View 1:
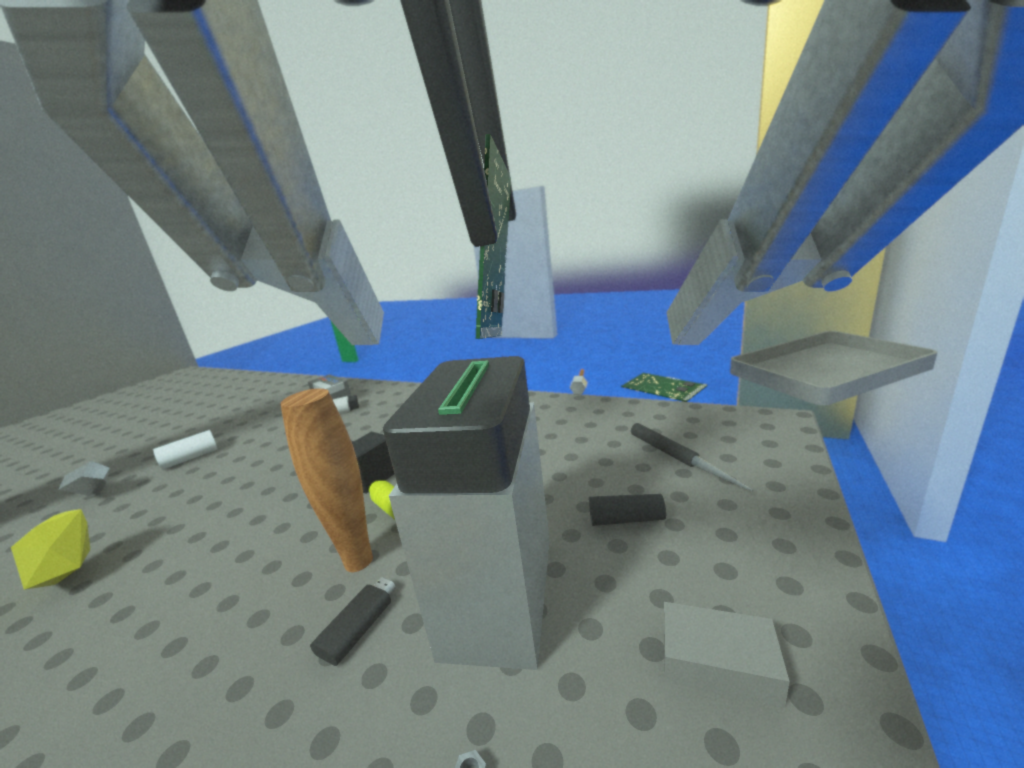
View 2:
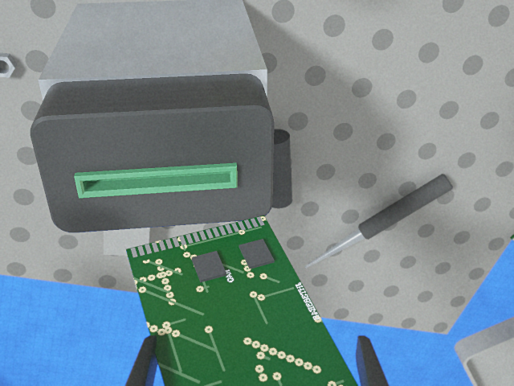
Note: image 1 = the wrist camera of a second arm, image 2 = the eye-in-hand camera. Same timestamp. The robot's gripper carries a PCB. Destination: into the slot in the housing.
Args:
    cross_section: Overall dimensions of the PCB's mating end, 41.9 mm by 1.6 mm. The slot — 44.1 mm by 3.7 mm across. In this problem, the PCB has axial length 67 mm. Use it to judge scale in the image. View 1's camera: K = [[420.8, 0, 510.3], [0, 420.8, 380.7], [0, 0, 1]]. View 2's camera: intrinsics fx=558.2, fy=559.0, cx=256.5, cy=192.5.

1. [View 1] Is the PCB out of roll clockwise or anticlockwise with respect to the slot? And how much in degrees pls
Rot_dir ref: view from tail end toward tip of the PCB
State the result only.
0°
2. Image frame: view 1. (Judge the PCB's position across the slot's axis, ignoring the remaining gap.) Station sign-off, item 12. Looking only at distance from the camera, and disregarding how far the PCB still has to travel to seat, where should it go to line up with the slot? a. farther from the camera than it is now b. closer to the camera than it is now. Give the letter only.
b
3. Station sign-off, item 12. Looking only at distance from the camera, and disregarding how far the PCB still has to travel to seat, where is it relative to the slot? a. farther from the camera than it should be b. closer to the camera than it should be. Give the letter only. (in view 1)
a
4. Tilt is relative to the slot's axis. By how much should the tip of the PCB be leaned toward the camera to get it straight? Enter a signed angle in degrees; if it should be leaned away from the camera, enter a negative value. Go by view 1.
-12°
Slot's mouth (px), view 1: (466, 381)
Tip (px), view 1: (490, 337)
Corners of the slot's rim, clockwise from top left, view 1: (474, 362), (482, 362), (455, 405), (445, 405)
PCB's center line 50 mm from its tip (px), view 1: (497, 205)
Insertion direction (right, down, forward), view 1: [0.12, 0.93, 0.36]
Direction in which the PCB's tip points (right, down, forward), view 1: [-0.06, 0.99, 0.14]
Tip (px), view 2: (197, 232)
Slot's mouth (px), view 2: (157, 182)
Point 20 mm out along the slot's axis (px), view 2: (156, 222)
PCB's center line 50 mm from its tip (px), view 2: (259, 381)
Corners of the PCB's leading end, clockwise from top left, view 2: (126, 248), (263, 214), (263, 218), (127, 252)
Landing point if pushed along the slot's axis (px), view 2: (196, 205)
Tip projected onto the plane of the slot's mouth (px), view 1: (494, 369)
